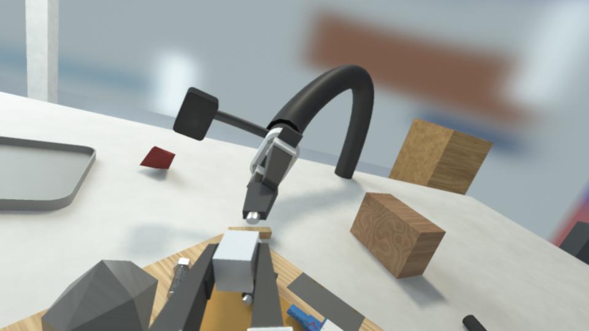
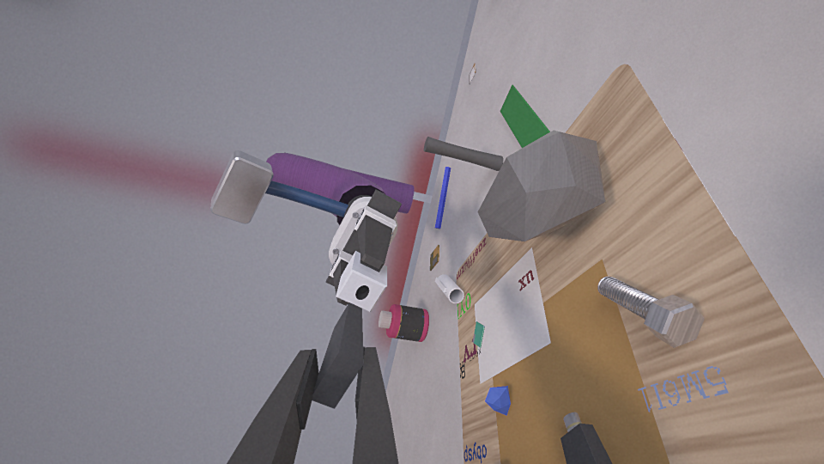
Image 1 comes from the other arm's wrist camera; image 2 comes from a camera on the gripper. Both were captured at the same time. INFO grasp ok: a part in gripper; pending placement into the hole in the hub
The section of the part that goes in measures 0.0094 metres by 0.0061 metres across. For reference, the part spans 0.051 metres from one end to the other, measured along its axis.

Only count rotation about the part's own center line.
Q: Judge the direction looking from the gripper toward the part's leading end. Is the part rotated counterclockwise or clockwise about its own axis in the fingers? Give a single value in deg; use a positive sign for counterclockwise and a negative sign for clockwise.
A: -31
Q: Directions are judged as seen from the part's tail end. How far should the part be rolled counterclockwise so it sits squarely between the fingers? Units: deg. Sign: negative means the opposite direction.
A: 31
